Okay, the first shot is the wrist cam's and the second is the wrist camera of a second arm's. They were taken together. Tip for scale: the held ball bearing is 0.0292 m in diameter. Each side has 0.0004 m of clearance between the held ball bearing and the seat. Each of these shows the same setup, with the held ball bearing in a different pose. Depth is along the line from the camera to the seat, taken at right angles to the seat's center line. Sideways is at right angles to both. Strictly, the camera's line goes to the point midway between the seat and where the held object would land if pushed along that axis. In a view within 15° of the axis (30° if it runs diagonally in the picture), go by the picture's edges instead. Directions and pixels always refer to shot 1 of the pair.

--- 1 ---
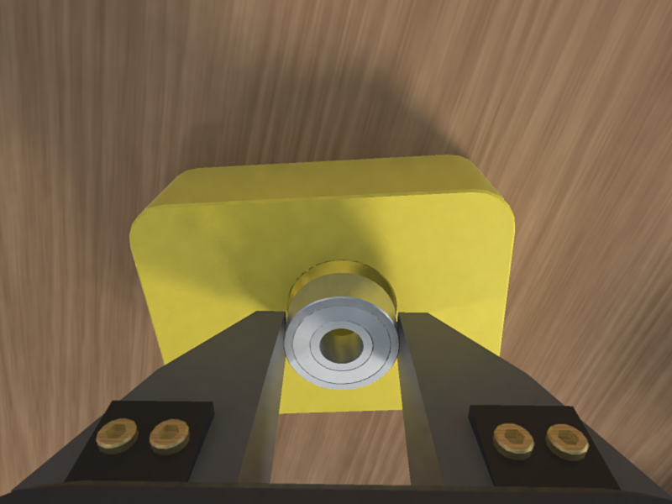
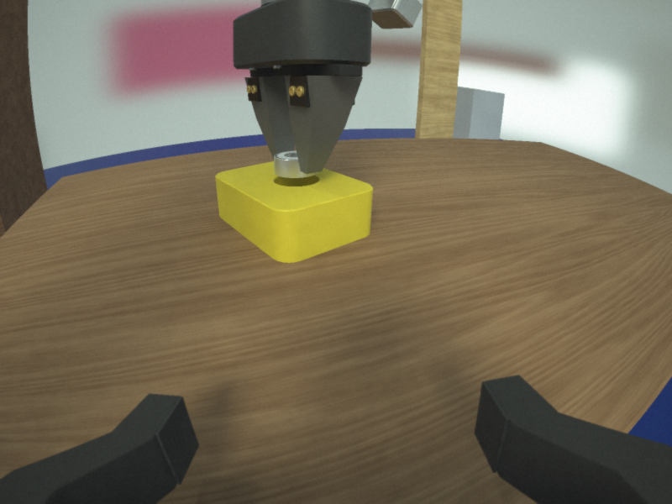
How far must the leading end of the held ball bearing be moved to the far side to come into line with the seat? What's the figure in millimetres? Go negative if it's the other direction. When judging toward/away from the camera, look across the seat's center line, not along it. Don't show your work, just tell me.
0.0

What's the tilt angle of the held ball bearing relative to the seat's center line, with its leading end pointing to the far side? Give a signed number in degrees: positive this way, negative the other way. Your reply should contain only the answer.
0
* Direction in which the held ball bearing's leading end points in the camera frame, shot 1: [0.02, -0.46, 0.89]

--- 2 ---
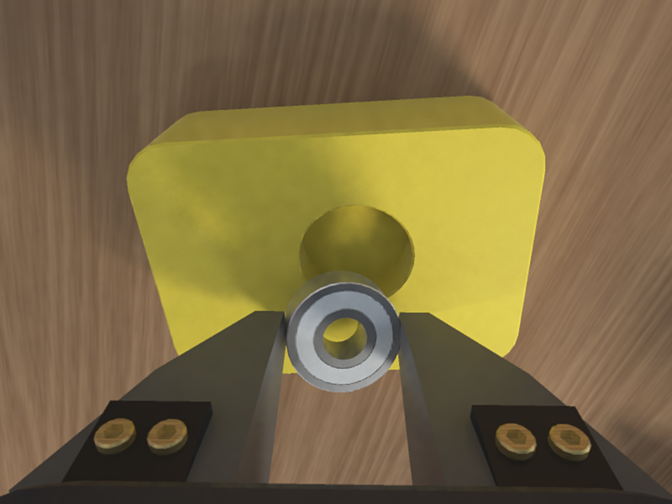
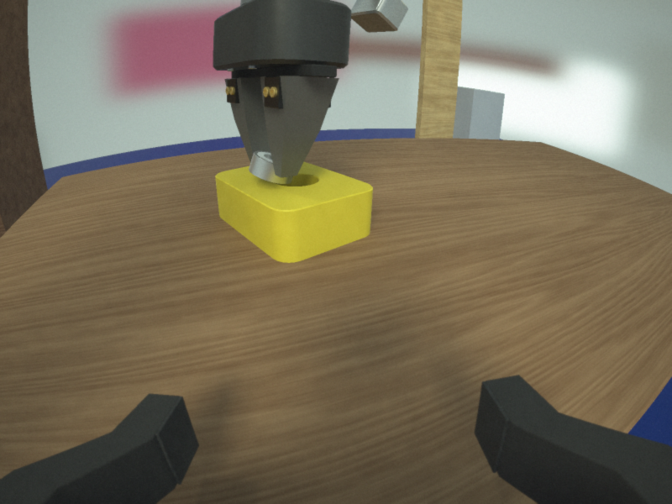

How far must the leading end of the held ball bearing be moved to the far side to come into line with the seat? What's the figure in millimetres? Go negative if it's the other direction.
-17.1

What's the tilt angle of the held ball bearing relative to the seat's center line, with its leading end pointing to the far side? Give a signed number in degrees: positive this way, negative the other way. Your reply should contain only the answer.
17
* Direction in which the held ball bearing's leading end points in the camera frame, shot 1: [-0.14, -0.21, 0.97]

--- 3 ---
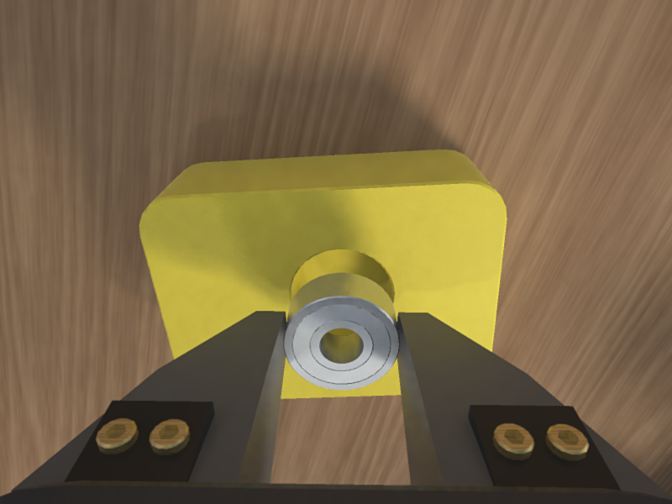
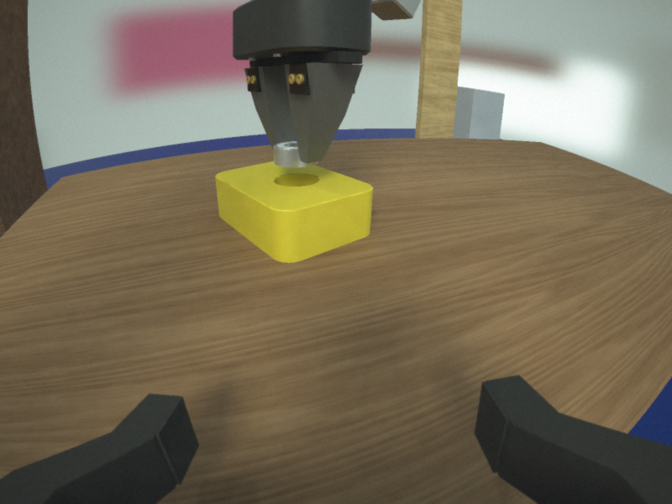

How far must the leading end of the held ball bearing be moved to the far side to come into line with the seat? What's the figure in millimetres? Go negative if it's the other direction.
0.0

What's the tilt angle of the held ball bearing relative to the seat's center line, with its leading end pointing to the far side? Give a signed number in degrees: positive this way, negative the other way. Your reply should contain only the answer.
0
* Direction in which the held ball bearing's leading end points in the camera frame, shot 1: [0.02, -0.45, 0.89]

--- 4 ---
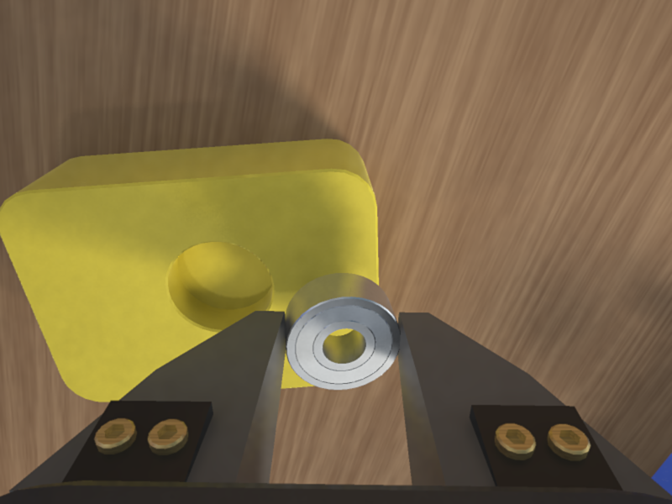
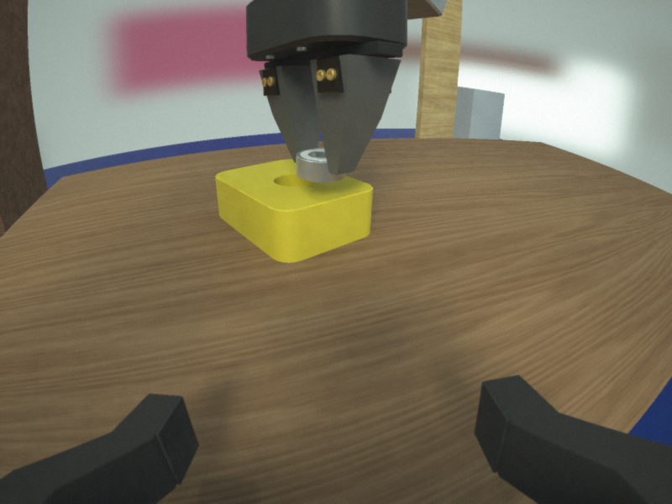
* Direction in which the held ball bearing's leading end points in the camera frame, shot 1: [-0.12, -0.46, 0.88]

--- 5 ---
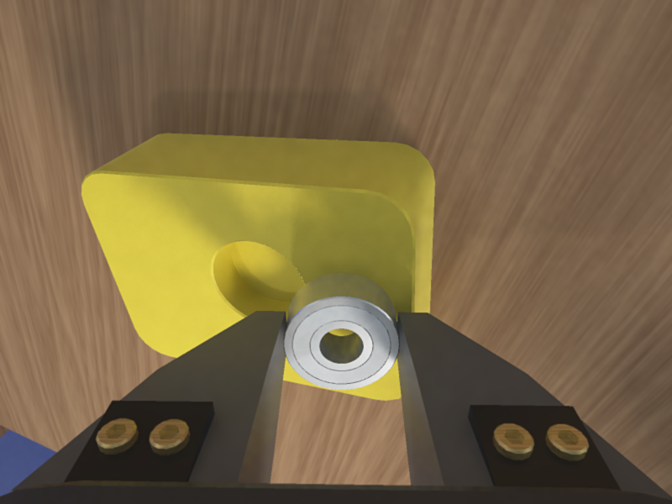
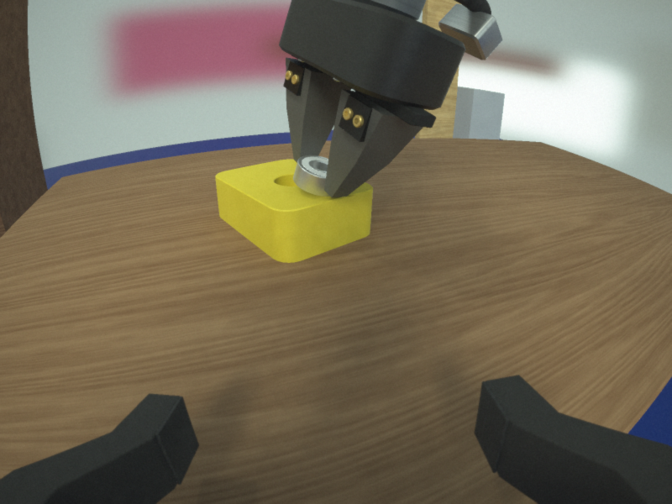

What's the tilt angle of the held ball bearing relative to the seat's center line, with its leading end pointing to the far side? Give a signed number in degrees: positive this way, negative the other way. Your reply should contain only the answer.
14
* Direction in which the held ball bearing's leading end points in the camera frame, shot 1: [0.02, -0.46, 0.89]

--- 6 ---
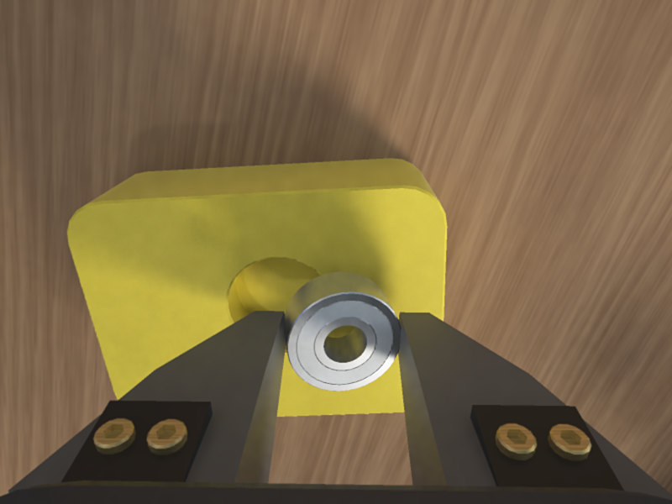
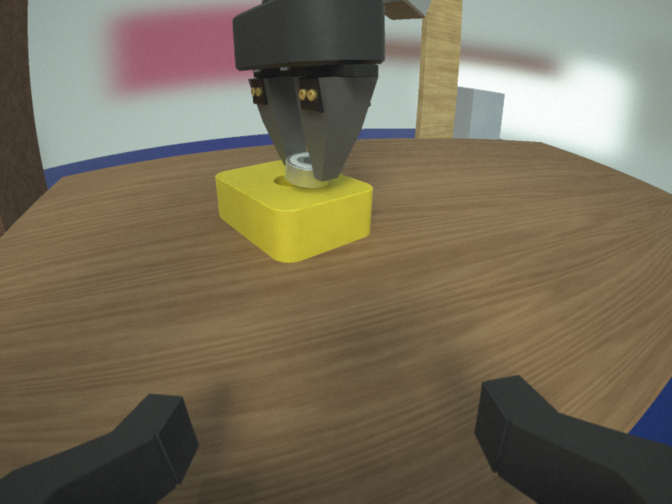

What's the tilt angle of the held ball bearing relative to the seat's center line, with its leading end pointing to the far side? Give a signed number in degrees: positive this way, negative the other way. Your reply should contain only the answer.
2
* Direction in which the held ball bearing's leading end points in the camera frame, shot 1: [-0.16, -0.39, 0.91]
